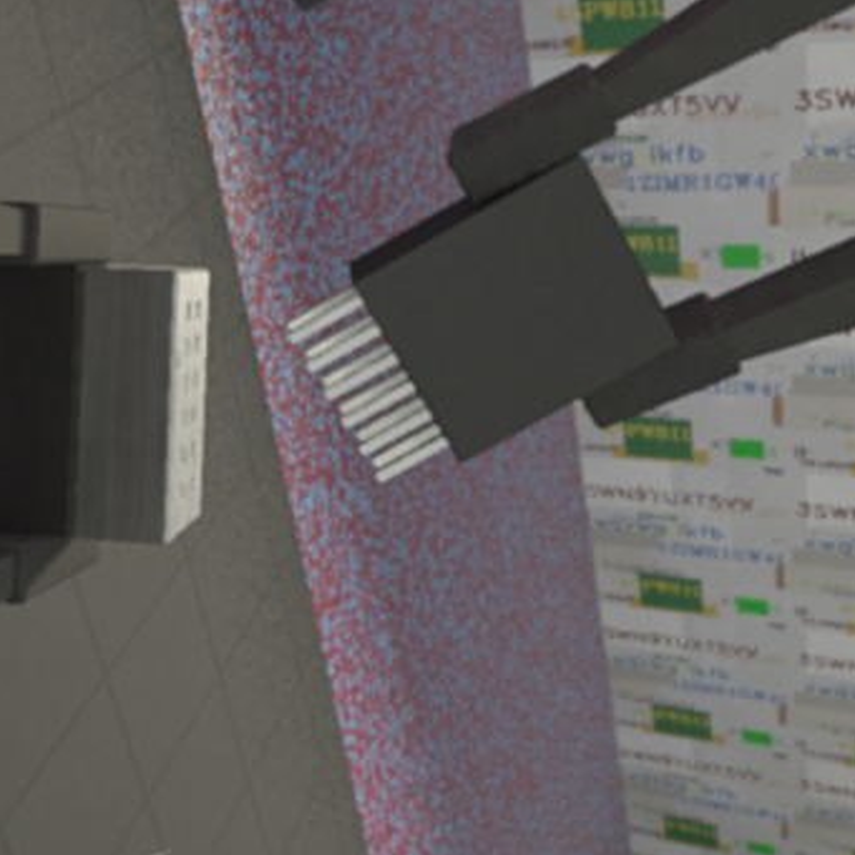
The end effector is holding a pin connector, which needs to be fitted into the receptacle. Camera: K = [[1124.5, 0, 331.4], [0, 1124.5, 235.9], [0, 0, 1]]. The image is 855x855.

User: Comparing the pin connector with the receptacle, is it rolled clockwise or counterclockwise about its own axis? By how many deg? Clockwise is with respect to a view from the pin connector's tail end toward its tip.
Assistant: counterclockwise, 17.9°
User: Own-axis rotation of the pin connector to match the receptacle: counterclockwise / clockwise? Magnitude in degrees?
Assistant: clockwise, 17.9°
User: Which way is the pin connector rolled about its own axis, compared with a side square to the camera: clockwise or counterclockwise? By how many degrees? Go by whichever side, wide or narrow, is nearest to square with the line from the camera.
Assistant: counterclockwise, 21.0°
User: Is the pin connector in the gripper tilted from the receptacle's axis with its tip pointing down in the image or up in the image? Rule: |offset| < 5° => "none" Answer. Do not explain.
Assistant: down
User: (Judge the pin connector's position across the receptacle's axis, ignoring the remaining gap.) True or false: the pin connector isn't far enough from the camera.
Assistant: False
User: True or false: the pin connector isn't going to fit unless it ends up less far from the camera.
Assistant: True
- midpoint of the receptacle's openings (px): (190, 399)
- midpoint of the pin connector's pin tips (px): (334, 401)
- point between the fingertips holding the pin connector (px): (524, 280)
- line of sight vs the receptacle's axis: 75.3°
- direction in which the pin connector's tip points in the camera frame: [-0.86, 0.50, 0.08]
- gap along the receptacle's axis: 13.4 mm
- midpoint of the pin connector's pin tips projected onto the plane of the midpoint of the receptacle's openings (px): (206, 395)
